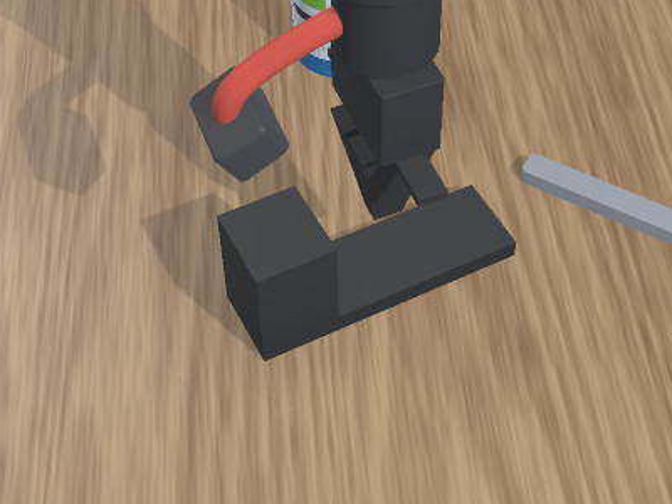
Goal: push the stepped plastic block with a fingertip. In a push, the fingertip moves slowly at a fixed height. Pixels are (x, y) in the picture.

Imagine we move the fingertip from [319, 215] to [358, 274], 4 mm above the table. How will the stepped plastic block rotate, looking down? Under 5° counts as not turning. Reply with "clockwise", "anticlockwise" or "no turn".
clockwise
